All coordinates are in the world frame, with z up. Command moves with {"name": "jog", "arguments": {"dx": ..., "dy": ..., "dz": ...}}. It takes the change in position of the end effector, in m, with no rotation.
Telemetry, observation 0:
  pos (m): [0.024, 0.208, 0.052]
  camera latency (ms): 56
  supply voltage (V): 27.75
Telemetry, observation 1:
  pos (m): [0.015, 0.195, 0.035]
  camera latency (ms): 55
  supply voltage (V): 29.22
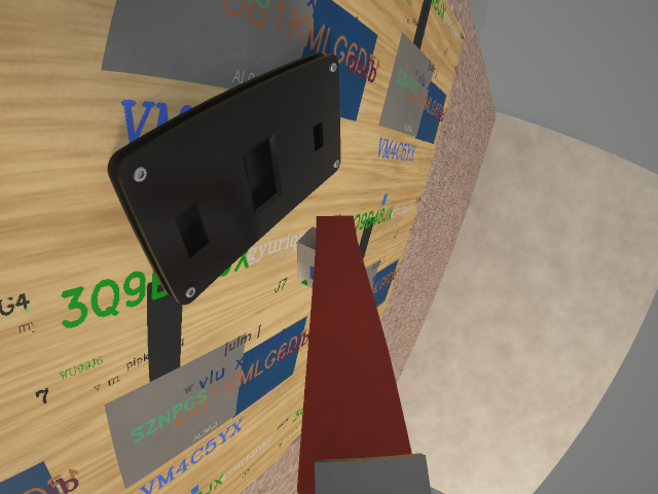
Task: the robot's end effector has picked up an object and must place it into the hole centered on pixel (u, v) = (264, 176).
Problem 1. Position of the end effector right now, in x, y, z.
[0.015, 0.195, 0.035]
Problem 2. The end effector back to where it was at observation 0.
{"name": "jog", "arguments": {"dx": 0.009, "dy": 0.013, "dz": 0.017}}
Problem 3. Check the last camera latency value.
55 ms
